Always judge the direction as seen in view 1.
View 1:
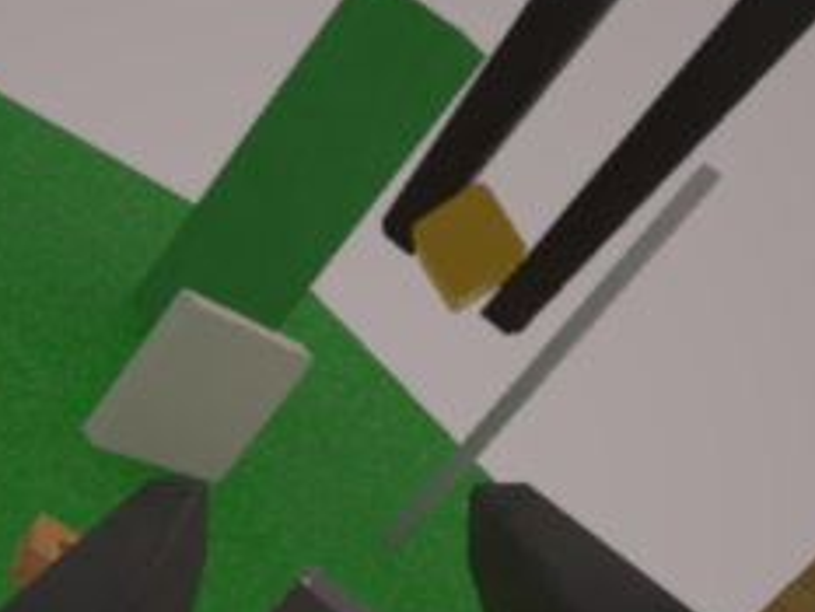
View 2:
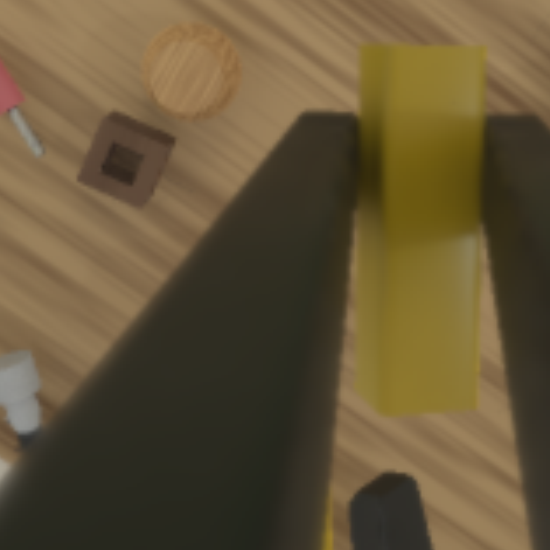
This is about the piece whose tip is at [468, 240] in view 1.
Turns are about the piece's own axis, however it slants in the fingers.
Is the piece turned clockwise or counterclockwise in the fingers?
clockwise
